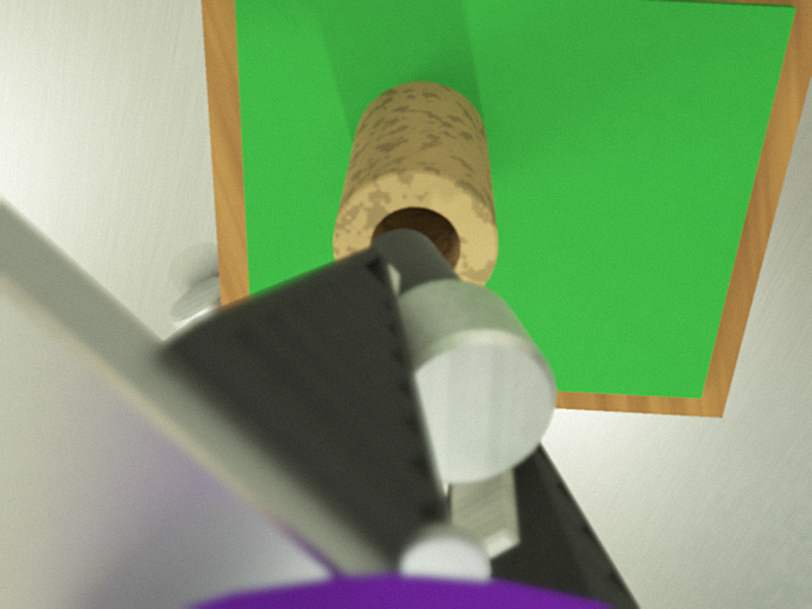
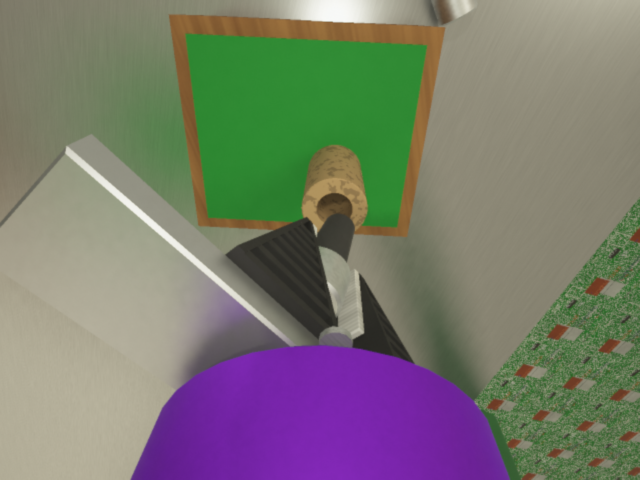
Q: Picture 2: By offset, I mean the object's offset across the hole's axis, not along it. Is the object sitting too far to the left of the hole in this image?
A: No
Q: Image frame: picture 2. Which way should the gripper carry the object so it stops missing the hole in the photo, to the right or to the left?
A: It should carry it to the left.
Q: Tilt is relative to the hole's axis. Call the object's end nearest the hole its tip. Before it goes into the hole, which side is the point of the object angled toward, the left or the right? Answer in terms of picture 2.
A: It's angled toward the right.
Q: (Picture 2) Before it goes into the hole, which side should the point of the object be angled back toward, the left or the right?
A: It should be angled back toward the left.
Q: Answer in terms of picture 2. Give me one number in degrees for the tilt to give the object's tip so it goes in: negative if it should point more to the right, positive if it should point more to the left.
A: +14°
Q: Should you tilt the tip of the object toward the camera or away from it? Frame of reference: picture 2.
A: away
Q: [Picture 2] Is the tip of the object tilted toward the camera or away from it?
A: toward
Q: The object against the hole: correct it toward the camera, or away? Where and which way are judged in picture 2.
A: toward the camera
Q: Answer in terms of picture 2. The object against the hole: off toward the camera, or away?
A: away
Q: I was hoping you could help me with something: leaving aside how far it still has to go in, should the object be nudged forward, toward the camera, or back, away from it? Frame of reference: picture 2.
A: forward
